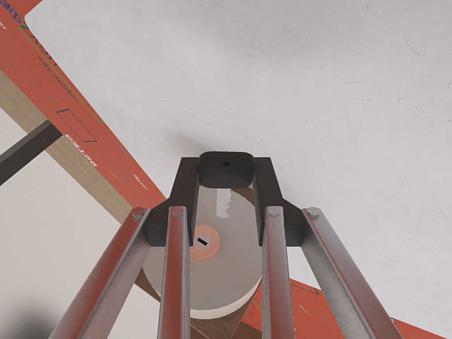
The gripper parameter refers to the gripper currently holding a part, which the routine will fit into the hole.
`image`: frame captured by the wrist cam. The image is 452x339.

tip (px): (223, 216)
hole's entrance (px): (202, 241)
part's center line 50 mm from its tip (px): (226, 167)
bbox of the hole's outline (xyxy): [196, 237, 207, 245]
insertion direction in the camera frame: [-0.01, 0.56, 0.83]
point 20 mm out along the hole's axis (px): (201, 231)
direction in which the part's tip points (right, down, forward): [-0.04, 0.58, 0.81]
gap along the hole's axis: 68.7 mm
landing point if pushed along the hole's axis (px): (222, 254)
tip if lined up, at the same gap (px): (196, 201)
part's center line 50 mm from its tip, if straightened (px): (223, 170)

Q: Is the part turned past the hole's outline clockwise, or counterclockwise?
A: counterclockwise

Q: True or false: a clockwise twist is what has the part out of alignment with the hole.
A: False

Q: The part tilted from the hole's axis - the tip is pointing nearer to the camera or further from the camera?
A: nearer

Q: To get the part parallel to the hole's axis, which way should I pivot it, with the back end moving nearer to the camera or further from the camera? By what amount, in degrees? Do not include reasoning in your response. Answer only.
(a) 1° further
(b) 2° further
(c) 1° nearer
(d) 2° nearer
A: d

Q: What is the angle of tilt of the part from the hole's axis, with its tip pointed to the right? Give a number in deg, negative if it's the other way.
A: -2

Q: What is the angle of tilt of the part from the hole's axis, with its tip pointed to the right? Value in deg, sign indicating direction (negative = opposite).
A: -2

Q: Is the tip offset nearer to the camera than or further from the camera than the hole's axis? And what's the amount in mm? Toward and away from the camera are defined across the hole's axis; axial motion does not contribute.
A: nearer, 11.7 mm

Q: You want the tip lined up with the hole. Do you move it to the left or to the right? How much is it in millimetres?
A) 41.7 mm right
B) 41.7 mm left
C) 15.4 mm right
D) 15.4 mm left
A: D

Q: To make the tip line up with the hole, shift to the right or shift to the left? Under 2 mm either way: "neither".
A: left
